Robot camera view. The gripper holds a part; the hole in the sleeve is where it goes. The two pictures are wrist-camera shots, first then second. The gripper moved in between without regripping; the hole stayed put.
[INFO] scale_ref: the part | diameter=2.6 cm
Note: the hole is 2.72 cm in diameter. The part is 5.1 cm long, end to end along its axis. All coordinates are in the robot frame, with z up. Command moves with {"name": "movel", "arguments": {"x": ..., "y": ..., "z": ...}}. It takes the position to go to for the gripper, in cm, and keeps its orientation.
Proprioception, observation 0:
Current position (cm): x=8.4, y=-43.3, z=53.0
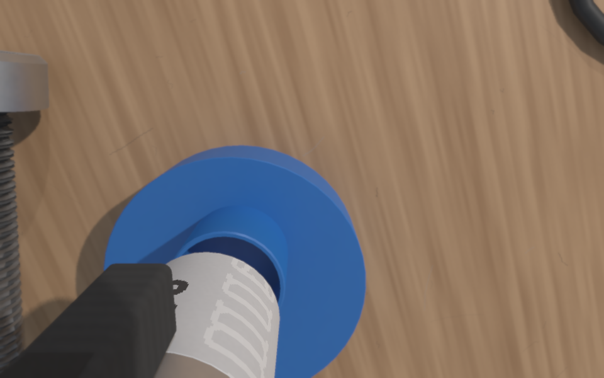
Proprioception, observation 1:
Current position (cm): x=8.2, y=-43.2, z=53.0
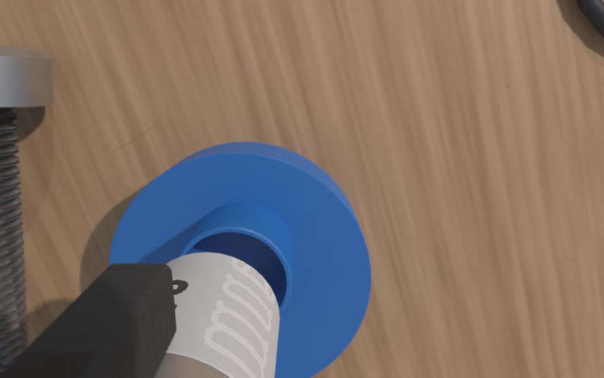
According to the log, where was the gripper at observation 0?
x=8.4, y=-43.3, z=53.0
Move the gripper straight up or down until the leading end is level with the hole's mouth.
{"name": "movel", "arguments": {"x": 8.2, "y": -43.2, "z": 50.3}}
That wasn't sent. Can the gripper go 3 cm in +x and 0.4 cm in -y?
{"name": "movel", "arguments": {"x": 11.2, "y": -43.6, "z": 53.0}}
